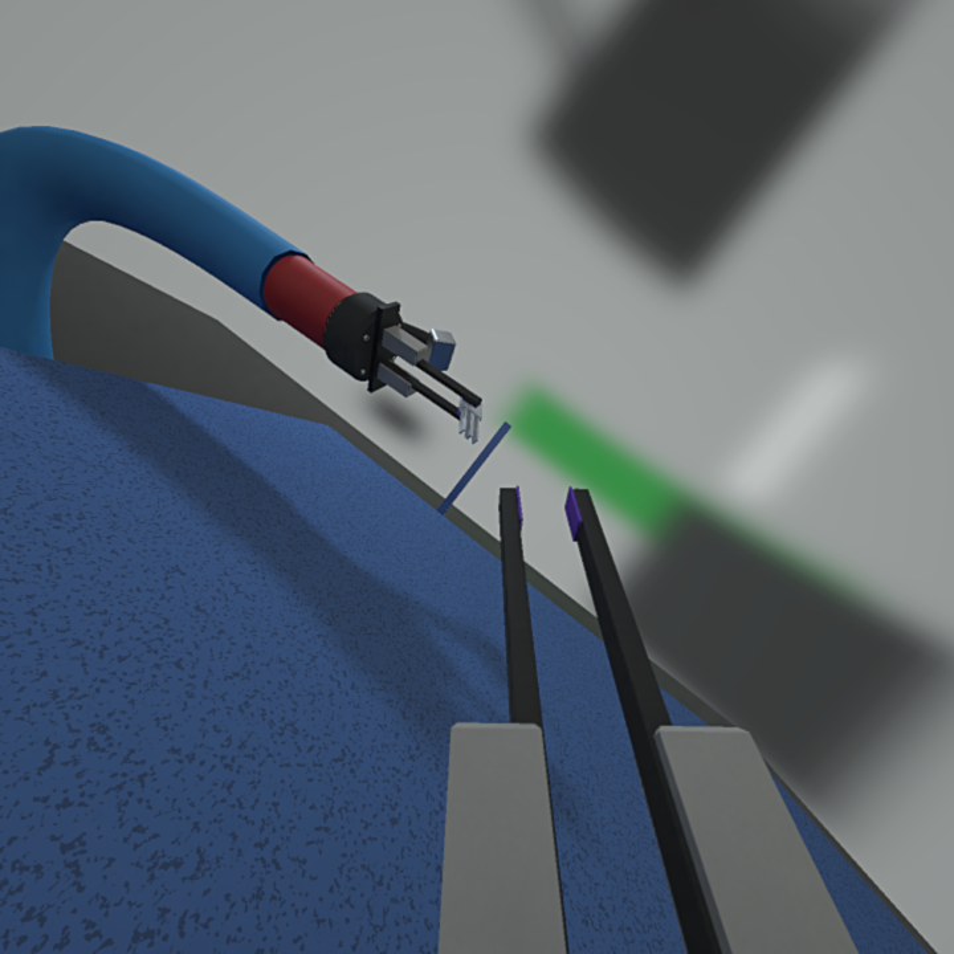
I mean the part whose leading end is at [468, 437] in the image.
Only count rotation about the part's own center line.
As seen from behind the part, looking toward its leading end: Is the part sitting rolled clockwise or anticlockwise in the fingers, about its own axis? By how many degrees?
27° anticlockwise
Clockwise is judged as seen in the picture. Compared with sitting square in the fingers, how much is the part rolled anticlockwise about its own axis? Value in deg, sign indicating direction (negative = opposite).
-27
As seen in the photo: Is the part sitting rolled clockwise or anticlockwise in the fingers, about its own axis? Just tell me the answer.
Clockwise
